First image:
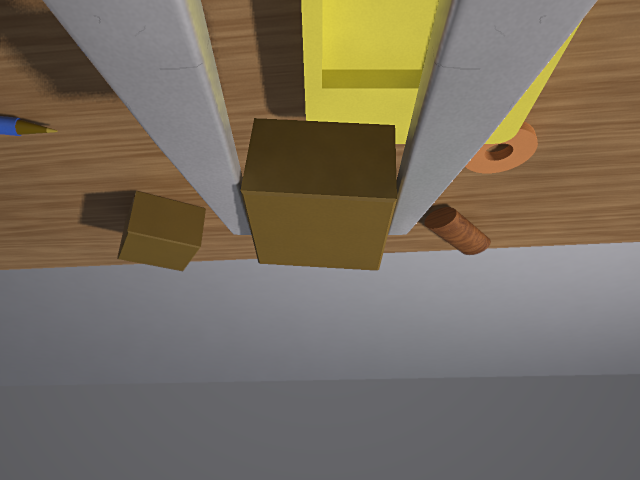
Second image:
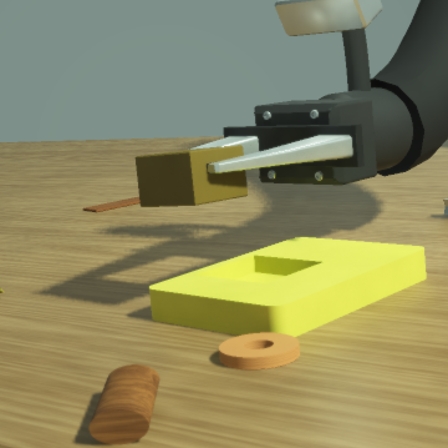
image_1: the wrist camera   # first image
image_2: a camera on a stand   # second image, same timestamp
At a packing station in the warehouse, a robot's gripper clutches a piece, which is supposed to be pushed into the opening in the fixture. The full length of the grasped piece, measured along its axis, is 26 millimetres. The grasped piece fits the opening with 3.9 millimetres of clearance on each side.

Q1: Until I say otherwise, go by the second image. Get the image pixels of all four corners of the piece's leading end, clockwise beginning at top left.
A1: (142, 207), (193, 198), (246, 196), (195, 205)

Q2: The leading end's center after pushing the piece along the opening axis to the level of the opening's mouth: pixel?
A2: (201, 272)

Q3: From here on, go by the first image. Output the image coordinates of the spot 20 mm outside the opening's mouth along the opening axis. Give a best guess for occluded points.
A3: (402, 78)

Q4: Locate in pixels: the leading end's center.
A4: (323, 165)

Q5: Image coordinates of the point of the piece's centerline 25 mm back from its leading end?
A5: (318, 232)

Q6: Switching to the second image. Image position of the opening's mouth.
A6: (259, 268)

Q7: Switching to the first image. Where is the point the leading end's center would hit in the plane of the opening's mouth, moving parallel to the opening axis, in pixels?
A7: (323, 79)

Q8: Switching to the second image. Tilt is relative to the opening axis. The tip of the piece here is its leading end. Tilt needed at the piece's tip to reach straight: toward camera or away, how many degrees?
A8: Away, 5°

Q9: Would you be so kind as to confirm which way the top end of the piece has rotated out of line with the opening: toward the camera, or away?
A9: Away

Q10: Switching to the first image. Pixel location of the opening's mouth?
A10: (396, 32)

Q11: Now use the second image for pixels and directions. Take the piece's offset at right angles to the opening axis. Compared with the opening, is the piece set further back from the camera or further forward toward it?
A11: Further back

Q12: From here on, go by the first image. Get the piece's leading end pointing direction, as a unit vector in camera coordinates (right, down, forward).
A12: [0.06, -0.86, 0.51]

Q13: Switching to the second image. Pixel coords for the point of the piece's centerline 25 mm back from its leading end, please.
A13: (189, 153)

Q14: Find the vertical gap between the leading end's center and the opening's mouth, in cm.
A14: 3.72 cm

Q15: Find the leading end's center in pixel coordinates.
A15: (194, 201)
